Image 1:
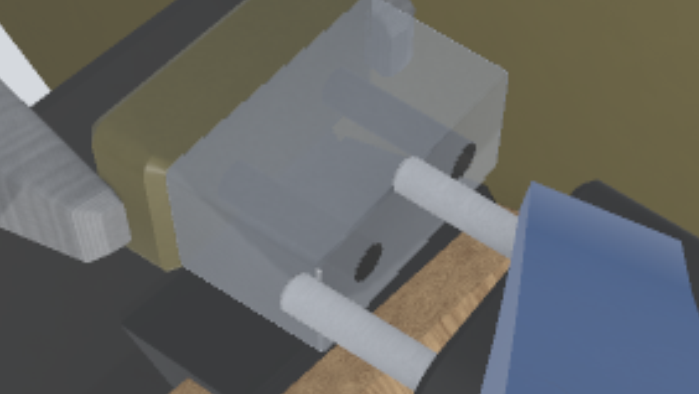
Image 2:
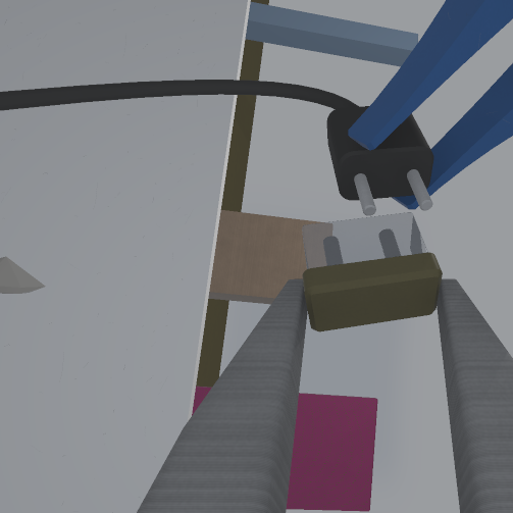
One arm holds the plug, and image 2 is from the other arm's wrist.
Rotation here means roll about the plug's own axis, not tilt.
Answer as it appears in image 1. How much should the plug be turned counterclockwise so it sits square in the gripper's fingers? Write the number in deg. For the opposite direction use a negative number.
-32

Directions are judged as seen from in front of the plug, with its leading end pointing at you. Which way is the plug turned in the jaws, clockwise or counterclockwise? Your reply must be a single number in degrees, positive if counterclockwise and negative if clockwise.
-32
